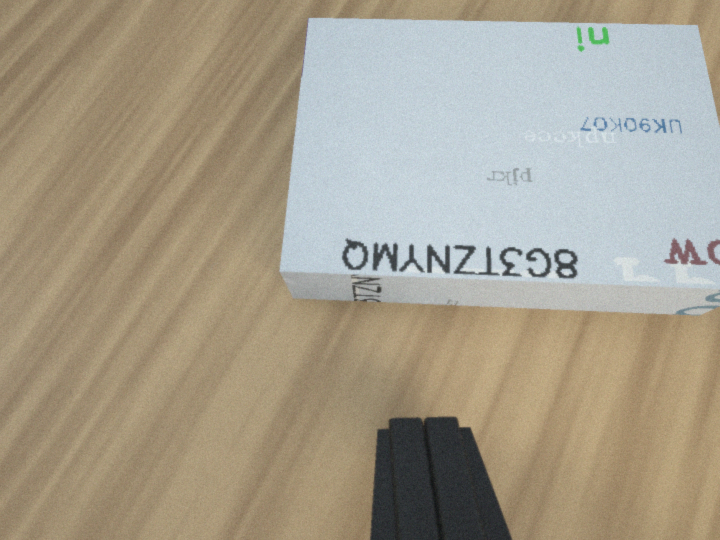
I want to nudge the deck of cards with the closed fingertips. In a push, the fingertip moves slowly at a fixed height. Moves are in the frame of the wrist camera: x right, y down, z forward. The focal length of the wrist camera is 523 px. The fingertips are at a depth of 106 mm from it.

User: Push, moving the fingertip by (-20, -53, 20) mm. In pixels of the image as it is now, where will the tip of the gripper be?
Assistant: (330, 201)

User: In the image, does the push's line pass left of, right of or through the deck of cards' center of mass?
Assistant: Left of it

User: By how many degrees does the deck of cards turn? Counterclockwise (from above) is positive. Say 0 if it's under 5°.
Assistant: -24
